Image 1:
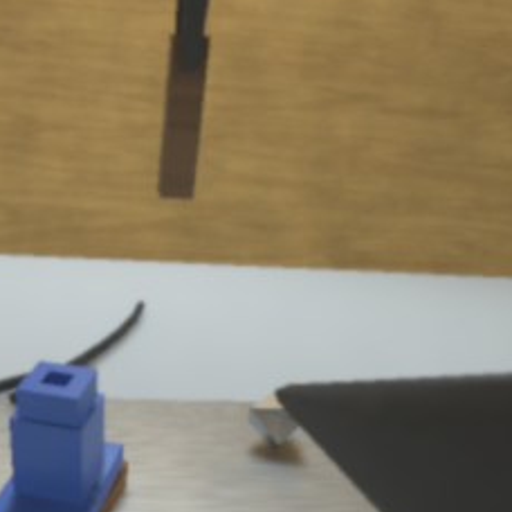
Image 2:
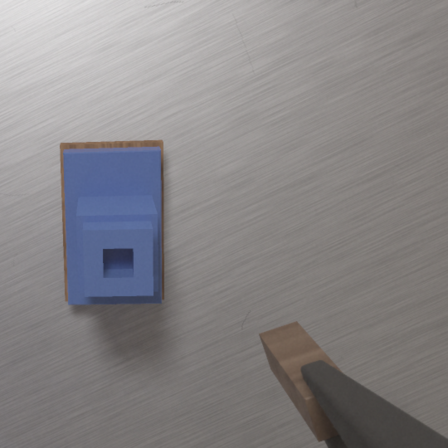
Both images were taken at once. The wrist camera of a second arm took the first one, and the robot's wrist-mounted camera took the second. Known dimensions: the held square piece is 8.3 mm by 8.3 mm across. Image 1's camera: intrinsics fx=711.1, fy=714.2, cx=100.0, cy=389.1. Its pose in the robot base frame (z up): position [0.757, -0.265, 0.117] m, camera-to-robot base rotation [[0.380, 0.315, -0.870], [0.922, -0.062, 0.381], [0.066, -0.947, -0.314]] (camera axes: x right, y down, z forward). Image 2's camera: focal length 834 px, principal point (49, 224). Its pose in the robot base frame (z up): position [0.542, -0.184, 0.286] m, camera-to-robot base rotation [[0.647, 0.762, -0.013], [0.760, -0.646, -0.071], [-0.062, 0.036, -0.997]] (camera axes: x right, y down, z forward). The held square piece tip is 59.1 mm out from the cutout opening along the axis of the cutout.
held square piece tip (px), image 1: (174, 195)
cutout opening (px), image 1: (57, 378)
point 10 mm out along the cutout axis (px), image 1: (57, 349)
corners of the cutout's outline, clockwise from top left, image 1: (49, 370), (75, 374), (66, 387), (39, 383)
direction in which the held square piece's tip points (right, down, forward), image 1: [-0.05, 0.89, 0.44]
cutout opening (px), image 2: (118, 263)
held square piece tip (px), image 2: (283, 344)
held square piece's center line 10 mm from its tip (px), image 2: (295, 360)
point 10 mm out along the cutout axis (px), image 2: (119, 273)
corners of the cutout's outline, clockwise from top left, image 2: (102, 248), (133, 248), (133, 277), (103, 278)
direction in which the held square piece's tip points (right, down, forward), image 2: [0.03, -0.17, 0.98]
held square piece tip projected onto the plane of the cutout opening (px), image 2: (238, 266)
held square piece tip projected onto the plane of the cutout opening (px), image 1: (162, 398)

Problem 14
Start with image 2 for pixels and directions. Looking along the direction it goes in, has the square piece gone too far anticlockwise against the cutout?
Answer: Yes

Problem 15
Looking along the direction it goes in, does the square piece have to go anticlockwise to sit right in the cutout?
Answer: No

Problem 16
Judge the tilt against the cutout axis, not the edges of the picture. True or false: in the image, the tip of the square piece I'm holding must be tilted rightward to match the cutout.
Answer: True

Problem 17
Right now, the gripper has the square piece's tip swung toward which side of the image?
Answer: Left

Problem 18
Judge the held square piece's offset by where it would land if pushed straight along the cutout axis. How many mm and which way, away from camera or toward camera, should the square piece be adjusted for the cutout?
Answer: 11.6 mm toward the camera.

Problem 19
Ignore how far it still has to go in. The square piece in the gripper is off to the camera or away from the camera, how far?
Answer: Away from the camera, 11.6 mm.

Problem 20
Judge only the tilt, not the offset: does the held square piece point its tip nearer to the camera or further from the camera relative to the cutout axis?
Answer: further

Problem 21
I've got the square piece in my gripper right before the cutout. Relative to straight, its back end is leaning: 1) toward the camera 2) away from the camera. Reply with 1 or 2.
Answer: 1

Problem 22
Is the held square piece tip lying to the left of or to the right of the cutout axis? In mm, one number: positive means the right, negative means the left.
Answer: +31.5
